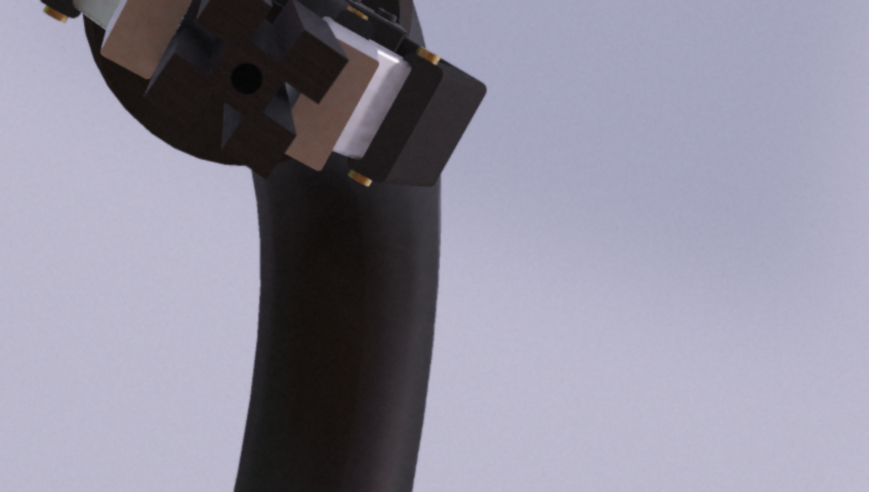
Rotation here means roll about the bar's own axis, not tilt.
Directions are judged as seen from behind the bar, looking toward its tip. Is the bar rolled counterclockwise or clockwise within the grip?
Counterclockwise
